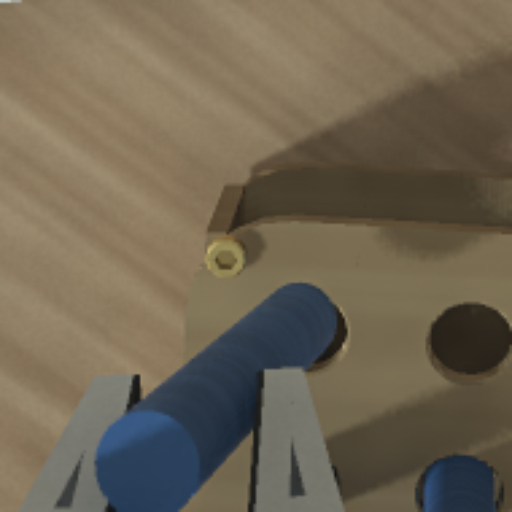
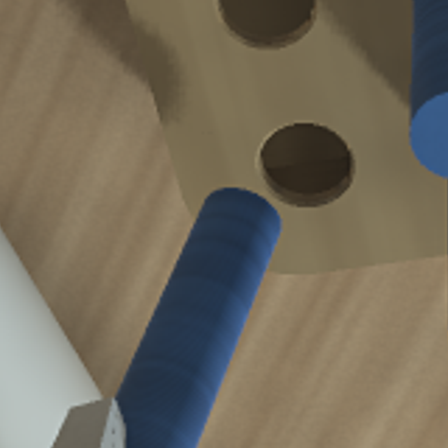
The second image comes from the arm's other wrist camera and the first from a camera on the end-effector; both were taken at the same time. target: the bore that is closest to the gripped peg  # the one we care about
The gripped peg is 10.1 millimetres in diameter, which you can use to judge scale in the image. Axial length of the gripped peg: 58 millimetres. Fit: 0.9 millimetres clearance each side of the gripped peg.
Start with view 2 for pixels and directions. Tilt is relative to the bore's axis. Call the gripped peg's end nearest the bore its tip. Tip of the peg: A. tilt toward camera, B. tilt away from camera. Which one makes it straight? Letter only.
B
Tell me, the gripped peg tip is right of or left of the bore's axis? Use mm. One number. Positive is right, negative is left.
-6.6
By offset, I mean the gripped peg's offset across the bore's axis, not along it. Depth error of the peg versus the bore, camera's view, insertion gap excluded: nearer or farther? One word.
farther
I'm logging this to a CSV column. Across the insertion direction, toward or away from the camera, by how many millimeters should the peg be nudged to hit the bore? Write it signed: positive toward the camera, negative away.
2.6
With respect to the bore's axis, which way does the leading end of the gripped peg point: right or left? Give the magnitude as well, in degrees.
Right, 9°
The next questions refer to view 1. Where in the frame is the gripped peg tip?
[299, 320]
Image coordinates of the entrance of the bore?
[304, 334]
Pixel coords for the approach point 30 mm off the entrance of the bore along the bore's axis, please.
[279, 456]
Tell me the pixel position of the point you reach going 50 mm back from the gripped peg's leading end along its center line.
[174, 440]
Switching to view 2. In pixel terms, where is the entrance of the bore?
[305, 165]
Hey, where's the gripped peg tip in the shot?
[242, 217]
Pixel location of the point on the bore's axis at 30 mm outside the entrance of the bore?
[283, 312]
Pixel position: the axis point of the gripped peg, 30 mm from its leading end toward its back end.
[156, 419]
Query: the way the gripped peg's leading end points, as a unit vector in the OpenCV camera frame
[0.21, -0.57, 0.79]
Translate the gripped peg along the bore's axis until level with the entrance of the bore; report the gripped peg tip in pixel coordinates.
[251, 173]
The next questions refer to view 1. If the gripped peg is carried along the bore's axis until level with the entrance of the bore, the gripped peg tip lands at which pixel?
[306, 286]
